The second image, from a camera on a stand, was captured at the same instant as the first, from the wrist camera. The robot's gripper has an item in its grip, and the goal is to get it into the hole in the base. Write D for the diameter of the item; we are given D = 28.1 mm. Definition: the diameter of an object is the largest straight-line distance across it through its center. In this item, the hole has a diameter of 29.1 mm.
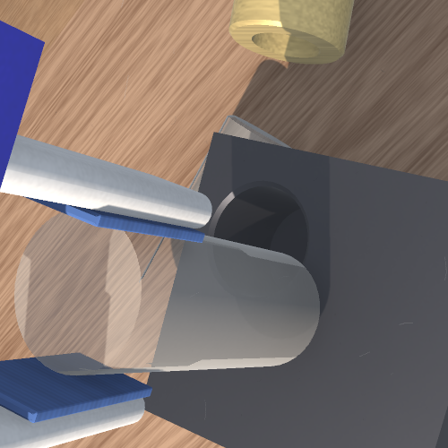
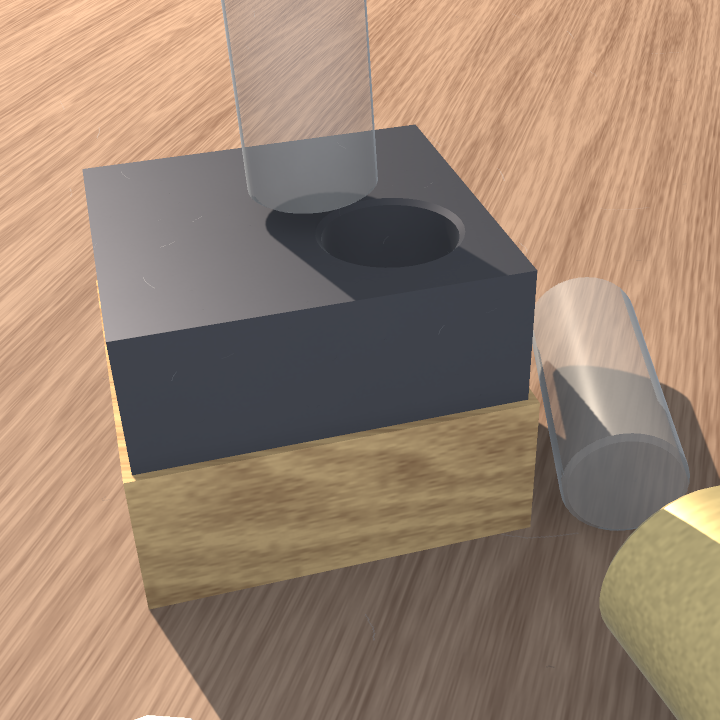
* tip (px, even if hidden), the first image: (270, 308)
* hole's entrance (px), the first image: (256, 240)
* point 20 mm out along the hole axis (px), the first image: (210, 229)
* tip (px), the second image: (313, 186)
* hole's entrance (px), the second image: (390, 230)
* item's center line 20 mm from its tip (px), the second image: (304, 97)
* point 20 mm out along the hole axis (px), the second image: (388, 140)
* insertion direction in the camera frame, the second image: [0.03, 0.83, 0.56]
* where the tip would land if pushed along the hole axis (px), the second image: (314, 209)
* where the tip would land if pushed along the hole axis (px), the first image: (281, 310)
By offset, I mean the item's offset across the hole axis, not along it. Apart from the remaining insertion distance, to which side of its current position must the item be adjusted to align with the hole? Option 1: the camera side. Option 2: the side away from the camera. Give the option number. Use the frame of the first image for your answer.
2
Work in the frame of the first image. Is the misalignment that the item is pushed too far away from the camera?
No
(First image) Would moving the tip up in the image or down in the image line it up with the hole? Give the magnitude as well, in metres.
0.0162 m up
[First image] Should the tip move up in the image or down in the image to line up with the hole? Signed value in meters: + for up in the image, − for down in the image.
+0.0162
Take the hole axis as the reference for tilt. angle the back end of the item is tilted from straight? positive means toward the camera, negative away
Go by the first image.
+2°
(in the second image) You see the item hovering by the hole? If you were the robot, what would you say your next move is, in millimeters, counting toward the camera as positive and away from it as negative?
+11.5 mm
